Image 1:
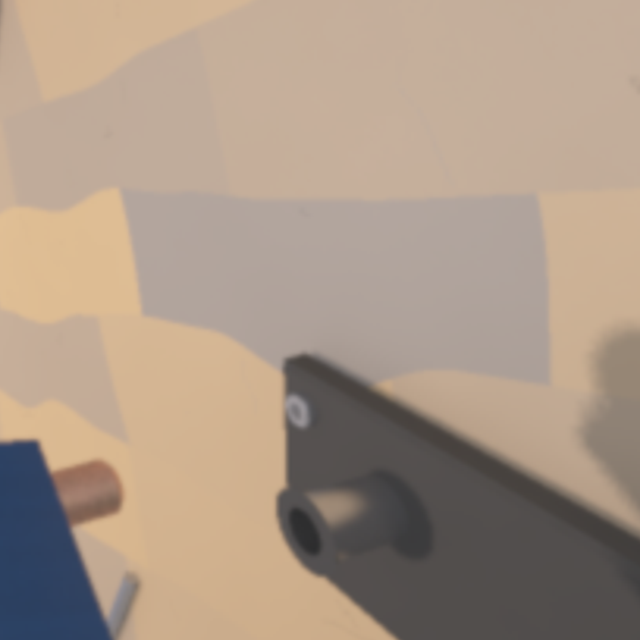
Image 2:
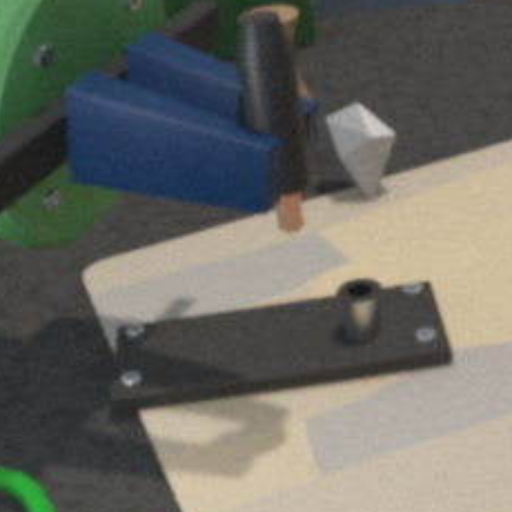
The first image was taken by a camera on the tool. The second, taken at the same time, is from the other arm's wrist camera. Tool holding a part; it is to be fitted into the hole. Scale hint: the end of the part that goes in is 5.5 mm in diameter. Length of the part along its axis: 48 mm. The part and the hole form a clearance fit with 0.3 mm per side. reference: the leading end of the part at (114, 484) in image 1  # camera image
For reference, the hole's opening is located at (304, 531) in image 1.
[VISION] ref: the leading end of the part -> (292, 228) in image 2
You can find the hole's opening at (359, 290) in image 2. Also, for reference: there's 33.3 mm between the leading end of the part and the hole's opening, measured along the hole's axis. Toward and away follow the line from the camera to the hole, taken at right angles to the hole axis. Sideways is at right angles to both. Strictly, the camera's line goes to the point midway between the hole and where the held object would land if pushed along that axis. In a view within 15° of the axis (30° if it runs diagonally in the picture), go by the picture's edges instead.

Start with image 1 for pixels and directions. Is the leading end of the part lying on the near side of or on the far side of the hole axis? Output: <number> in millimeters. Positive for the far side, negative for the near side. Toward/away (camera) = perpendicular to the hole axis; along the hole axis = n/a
-26.3

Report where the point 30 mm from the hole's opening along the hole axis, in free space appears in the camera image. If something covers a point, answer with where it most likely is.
(97, 596)

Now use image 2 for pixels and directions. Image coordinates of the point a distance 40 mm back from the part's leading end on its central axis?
(264, 54)

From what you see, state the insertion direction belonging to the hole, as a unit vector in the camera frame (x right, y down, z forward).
[0.14, 0.89, 0.43]

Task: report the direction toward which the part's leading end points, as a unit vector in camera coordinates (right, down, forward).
[0.14, 0.89, 0.43]

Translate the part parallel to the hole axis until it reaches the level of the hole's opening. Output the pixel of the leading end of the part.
(312, 355)

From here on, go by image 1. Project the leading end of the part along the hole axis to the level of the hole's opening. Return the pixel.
(386, 406)
